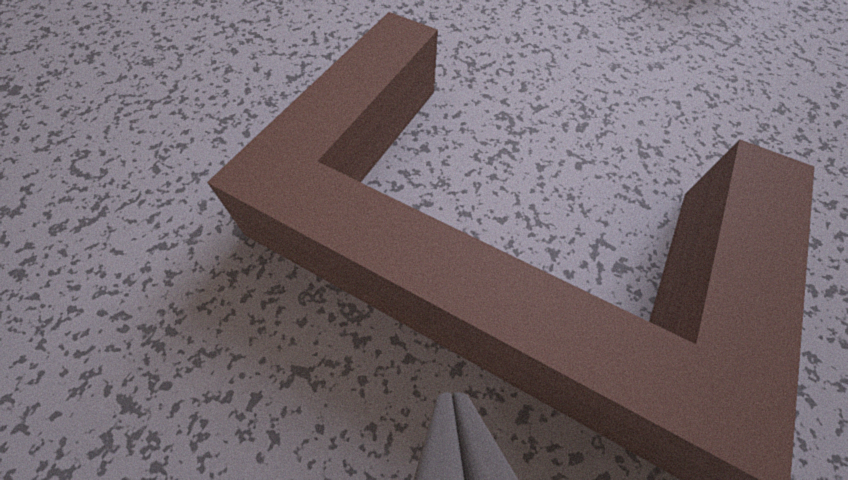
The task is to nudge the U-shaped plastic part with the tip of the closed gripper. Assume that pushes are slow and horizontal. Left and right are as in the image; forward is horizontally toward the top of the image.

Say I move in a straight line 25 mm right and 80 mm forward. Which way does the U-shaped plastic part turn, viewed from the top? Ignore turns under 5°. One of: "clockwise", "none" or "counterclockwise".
none

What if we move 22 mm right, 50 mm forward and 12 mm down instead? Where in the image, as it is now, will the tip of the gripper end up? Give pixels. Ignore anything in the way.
[510, 247]

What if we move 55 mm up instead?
[490, 341]

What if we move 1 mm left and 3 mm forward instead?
[445, 390]

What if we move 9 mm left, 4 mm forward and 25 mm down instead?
[414, 399]

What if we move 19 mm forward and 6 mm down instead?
[447, 334]
